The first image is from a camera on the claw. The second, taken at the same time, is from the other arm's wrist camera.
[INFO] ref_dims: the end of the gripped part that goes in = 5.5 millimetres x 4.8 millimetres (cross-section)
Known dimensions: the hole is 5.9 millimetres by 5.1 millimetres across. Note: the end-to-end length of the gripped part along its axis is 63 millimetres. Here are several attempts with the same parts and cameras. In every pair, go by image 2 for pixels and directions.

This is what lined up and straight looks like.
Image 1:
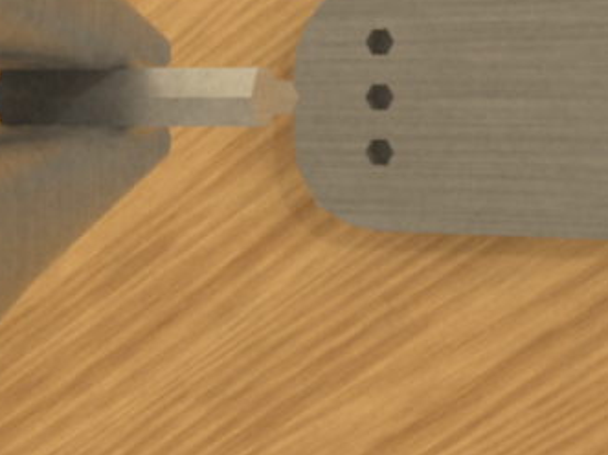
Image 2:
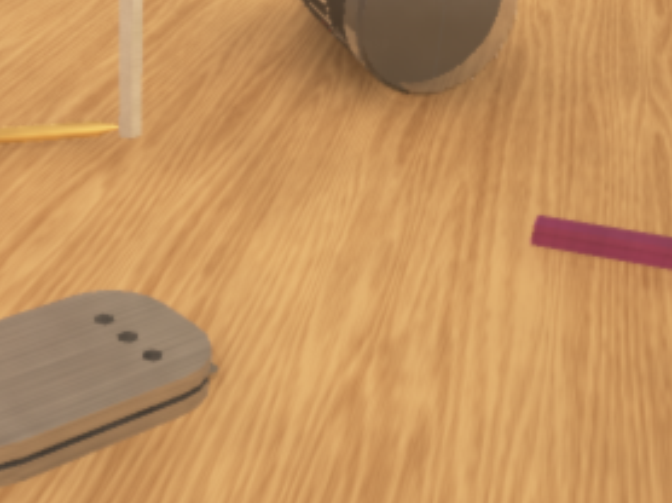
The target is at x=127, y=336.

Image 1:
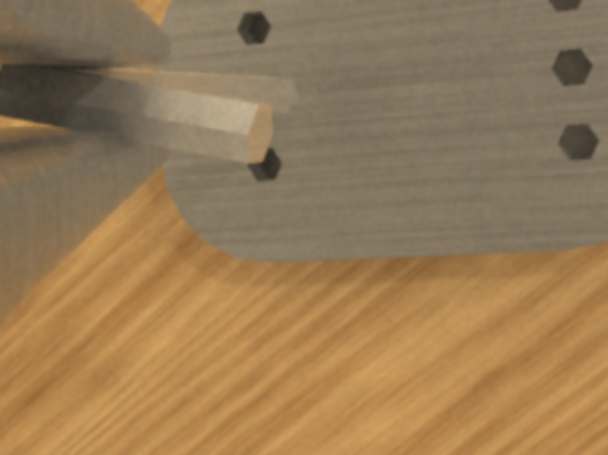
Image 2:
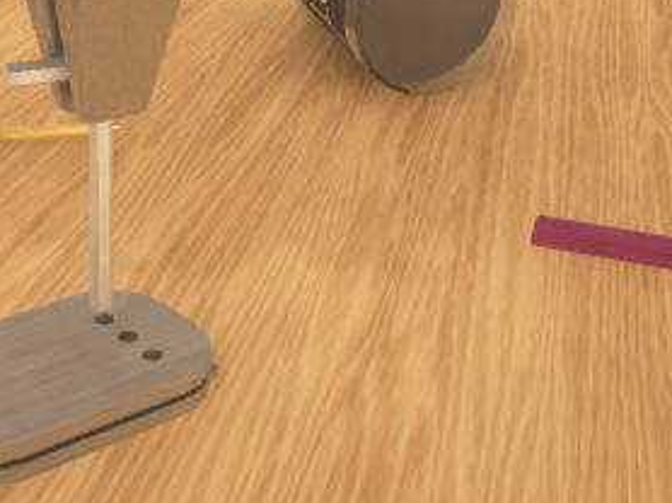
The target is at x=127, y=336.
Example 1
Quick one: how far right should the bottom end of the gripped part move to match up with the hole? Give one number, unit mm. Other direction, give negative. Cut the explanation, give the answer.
7
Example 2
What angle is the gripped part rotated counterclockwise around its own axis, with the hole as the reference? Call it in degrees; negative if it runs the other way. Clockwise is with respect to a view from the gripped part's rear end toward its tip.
-14
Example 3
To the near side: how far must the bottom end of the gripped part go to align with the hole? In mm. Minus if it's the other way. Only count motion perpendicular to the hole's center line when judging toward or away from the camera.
-4
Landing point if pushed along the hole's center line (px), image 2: x=101, y=345

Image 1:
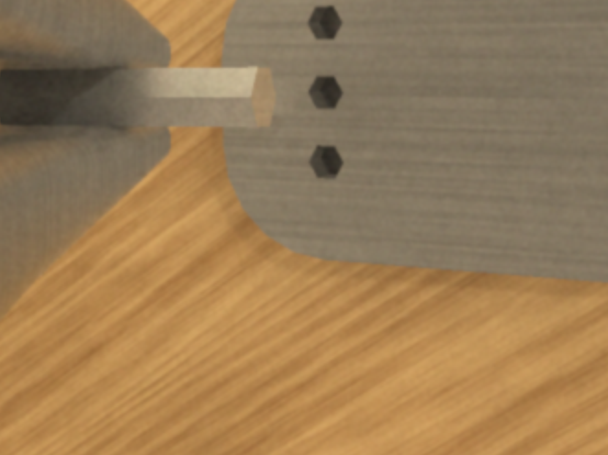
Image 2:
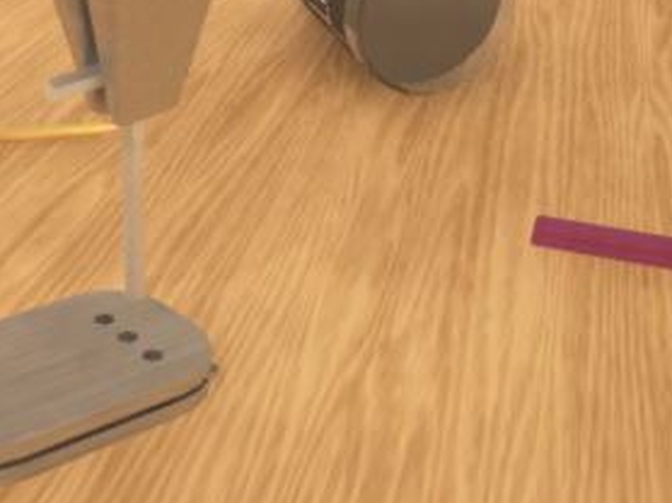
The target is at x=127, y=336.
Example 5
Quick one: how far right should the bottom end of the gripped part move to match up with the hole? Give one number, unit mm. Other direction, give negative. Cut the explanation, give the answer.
-2
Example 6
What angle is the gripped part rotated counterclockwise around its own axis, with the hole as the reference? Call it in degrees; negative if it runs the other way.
1
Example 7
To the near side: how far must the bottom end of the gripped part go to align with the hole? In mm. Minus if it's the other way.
1
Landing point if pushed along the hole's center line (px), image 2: x=134, y=334

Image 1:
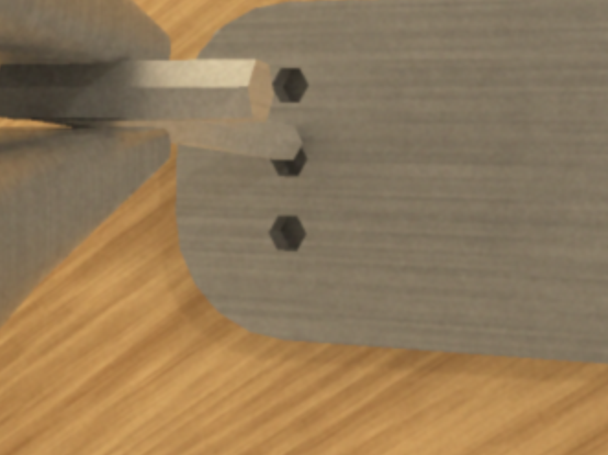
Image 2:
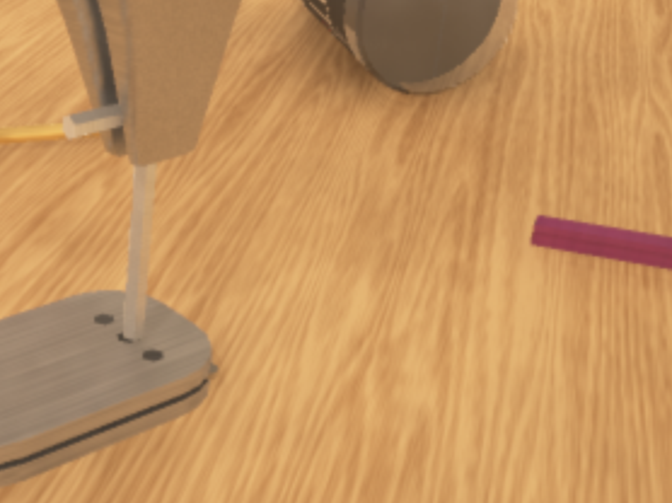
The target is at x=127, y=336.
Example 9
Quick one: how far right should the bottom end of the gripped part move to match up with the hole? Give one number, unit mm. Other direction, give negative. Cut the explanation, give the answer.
-1
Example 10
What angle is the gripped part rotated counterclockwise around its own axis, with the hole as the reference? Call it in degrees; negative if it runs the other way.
0
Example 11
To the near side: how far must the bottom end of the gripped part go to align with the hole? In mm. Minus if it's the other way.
-2
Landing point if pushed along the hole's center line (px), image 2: x=132, y=340
